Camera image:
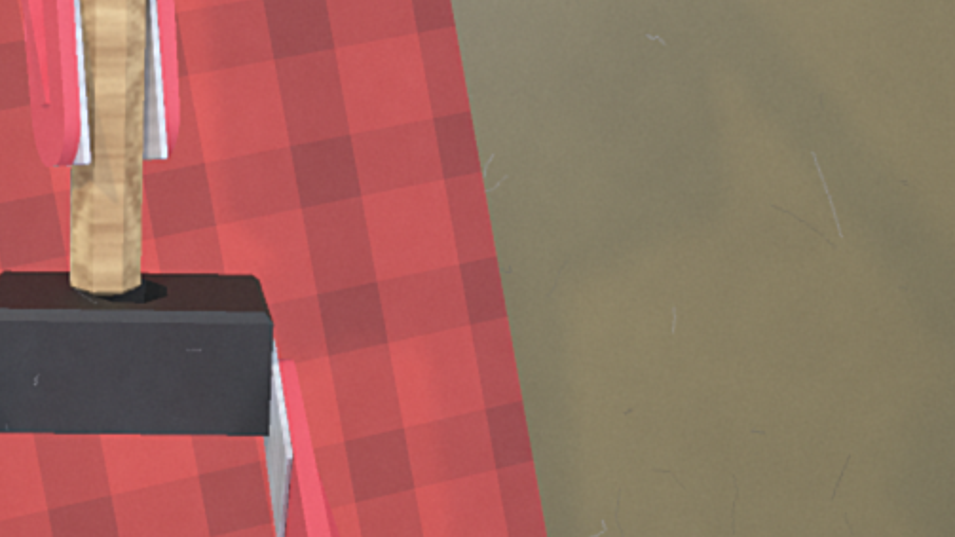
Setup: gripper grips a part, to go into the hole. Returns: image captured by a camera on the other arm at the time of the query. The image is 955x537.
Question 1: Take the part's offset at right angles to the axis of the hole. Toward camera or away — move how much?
1.7 mm toward the camera.
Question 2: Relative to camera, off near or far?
Far
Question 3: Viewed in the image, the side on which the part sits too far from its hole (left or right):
Left
